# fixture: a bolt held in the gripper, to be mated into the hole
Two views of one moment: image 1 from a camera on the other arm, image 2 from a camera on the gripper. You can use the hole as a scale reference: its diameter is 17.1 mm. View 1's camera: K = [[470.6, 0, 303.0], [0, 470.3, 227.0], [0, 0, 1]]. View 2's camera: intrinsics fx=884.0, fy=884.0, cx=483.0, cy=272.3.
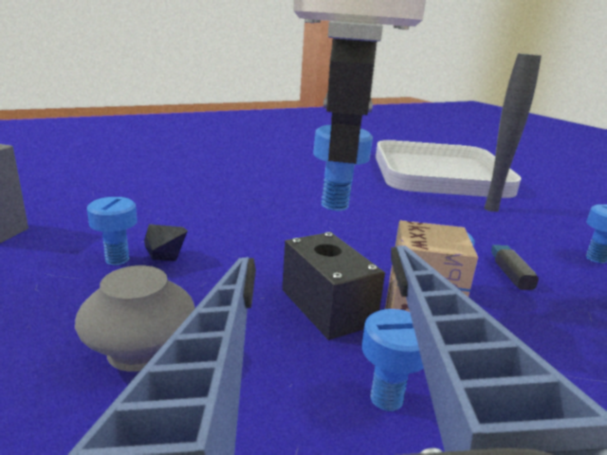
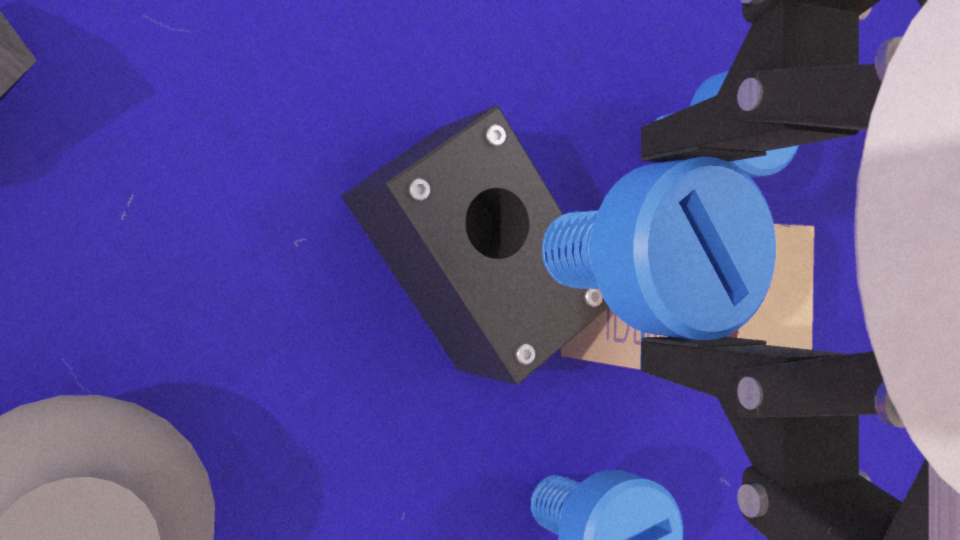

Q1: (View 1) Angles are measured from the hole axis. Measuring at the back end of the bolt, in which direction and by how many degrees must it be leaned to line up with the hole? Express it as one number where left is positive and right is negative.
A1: +1.6°
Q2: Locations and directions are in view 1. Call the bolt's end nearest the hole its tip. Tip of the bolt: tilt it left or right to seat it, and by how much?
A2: Right by 1.6°
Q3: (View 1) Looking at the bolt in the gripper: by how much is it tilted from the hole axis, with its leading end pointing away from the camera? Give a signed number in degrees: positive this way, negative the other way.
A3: 1.2
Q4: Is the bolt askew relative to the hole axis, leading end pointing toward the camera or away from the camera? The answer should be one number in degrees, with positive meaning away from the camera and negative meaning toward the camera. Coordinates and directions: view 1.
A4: 1.2
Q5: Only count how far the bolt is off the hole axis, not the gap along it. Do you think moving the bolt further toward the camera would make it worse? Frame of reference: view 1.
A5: Yes
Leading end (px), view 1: (334, 205)
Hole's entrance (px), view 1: (328, 250)
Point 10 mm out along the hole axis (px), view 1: (329, 235)
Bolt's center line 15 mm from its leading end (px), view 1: (338, 180)
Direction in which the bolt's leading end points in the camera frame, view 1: [-0.09, 0.90, 0.43]
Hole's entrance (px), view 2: (497, 223)
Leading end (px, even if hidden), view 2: (573, 249)
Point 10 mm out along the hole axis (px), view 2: (517, 221)
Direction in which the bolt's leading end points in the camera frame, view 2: [-0.45, -0.02, 0.89]
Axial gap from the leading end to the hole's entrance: 32 mm
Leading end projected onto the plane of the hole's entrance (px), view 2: (503, 252)
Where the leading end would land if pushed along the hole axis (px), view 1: (329, 255)
